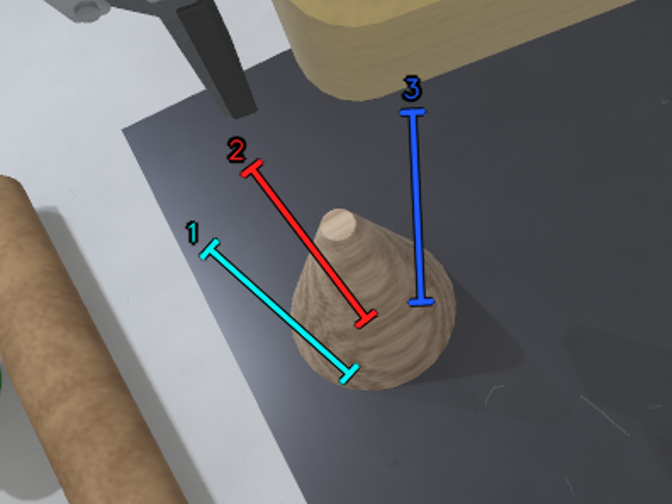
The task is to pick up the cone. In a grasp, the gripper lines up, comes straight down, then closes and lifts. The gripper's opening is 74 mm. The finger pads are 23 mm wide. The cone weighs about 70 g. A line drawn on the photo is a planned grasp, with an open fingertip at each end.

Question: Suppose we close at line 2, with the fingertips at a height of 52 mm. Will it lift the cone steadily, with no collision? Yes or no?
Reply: Yes
